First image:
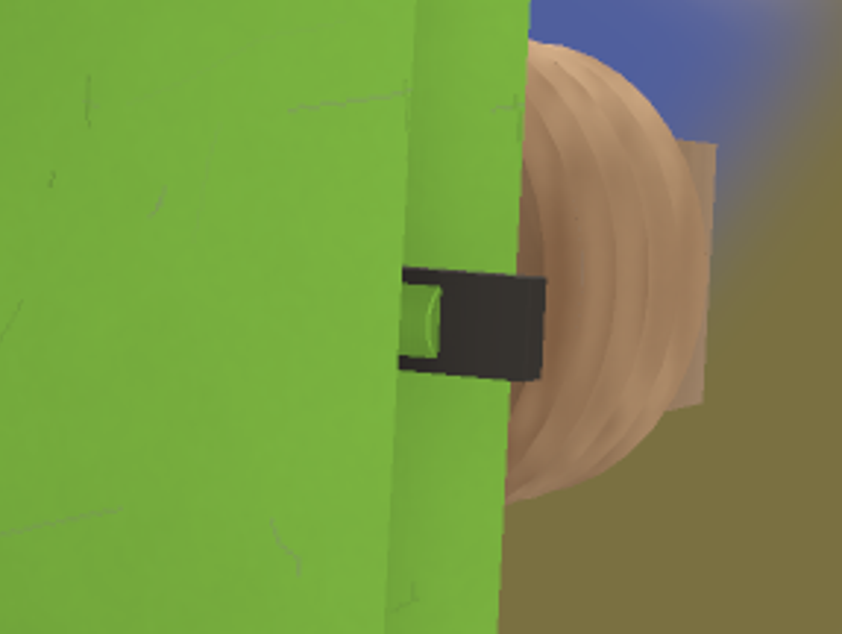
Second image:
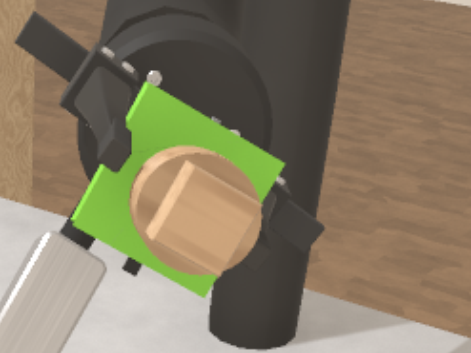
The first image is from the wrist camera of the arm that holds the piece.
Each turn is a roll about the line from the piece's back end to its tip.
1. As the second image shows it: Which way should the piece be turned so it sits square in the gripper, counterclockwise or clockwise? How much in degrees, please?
5° clockwise

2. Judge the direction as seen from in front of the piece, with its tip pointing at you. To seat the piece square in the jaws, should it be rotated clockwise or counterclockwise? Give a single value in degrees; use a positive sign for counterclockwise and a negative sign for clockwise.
-5

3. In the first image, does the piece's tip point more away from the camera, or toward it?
away

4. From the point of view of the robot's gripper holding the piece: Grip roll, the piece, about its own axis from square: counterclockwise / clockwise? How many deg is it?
5° clockwise

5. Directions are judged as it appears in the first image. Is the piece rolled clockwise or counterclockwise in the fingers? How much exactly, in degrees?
5° clockwise
